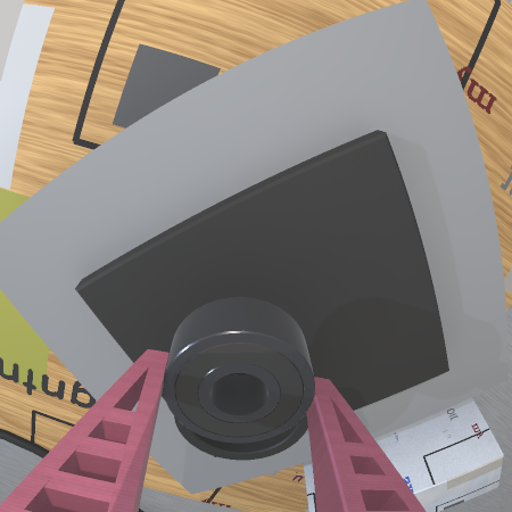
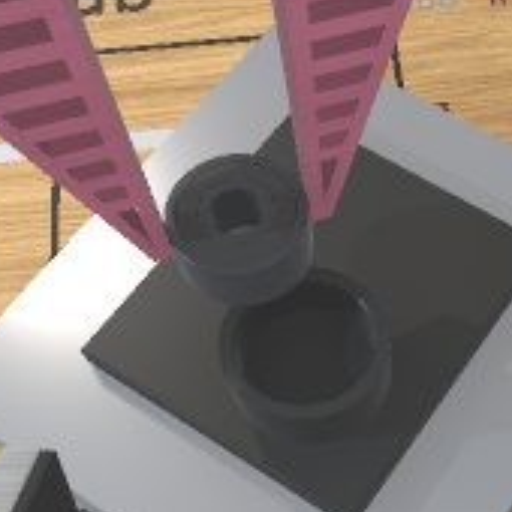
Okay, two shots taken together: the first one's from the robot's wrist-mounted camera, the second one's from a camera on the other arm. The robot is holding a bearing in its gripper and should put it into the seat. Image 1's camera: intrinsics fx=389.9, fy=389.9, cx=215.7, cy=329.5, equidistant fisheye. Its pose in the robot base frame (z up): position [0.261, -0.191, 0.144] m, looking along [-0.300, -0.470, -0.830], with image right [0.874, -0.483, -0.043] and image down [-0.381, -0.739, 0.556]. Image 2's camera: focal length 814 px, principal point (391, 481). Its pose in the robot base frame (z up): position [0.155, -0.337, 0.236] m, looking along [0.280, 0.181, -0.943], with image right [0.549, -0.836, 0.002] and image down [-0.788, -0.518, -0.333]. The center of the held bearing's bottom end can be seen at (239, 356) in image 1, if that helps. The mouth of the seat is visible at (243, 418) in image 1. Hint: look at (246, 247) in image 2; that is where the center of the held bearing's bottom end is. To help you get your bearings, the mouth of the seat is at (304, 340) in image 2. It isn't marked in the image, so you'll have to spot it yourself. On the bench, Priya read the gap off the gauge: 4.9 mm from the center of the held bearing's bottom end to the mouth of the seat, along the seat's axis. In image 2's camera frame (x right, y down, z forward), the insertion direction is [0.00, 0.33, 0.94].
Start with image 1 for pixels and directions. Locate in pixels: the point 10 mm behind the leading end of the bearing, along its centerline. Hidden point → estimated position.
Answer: (239, 384)
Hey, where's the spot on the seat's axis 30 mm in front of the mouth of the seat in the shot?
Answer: (243, 506)
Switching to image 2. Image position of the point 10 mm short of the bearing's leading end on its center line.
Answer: (238, 220)
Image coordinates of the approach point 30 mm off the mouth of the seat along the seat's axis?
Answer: (290, 266)
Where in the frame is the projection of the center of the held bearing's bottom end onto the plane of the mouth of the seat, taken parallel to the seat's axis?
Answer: (249, 259)
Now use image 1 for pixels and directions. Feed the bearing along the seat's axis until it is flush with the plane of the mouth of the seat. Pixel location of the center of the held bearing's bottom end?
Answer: (238, 344)
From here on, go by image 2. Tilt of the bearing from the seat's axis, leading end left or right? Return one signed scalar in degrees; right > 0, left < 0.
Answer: 0.0
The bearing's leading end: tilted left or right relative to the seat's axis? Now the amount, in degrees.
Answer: 0.0 deg
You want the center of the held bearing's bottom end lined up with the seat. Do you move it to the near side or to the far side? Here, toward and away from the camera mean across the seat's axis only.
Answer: near side
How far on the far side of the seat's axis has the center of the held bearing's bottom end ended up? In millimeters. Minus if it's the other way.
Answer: 25.5
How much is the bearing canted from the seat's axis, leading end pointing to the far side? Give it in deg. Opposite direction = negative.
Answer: 0.0
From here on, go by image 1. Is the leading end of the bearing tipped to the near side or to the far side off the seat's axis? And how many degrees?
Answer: 0.0 deg
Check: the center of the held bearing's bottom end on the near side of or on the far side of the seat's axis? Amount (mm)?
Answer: near side, 26.8 mm
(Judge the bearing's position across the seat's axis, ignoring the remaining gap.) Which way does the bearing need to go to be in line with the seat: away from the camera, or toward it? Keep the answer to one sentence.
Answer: It needs to go away from the camera.
